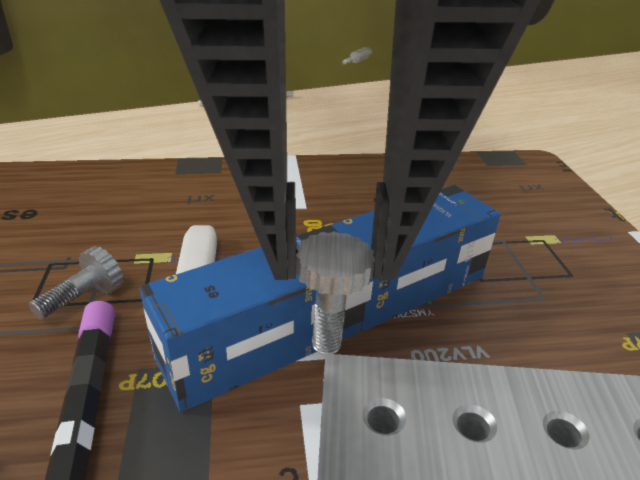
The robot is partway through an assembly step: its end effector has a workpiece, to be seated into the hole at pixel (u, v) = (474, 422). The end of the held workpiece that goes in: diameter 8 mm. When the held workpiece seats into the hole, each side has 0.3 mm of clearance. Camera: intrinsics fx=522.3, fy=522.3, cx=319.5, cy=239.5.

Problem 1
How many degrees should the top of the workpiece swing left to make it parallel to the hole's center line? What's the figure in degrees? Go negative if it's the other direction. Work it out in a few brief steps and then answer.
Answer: Tip at [326, 344]
30 mm back along its center line: [335, 255]
If it were straight, that would be at [332, 257]
The difference has a component of 1.9 px right
At about 4.1 px/mm, that's 1.9 / 4.1 = 0.5 mm
Its top leans asin(0.5 / 30) = 1° that way, so its tip points left
So: 1
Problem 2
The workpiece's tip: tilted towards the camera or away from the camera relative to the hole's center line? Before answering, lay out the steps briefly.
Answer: If it were straight, the workpiece would be seen about 43° from end-on
It's seen about 45° from end-on
Its top leans 45 - 43 = 2° away from the camera, so its tip points towards the camera
So: Towards
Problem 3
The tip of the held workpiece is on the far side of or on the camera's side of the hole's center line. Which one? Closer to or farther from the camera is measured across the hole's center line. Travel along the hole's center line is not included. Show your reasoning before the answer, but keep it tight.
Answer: Tip at [326, 344], hole at [474, 422]
Gap along the axis ≈ 9.1 mm
Pushed straight in, it lands at [324, 366]
Its miss has a component of 17.9 px away from the camera
Scale that way ≈ 2.95 px/mm
Offset = 17.9 / 2.95 = 6.1 mm
So: Far side
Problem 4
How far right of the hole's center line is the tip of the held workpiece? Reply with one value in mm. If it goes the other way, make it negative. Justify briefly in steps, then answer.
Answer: Tip at [326, 344], hole at [474, 422]
Gap along the axis ≈ 9.1 mm
Pushed straight in, it lands at [324, 366]
Its miss has a component of 157.6 px left
Scale that way ≈ 3.76 px/mm
Offset = 157.6 / 3.76 = 41.9 mm
So: -41.9
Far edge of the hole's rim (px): [475, 409]
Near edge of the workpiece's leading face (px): [322, 354]
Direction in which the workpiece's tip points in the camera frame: [-0.07, 0.83, 0.56]
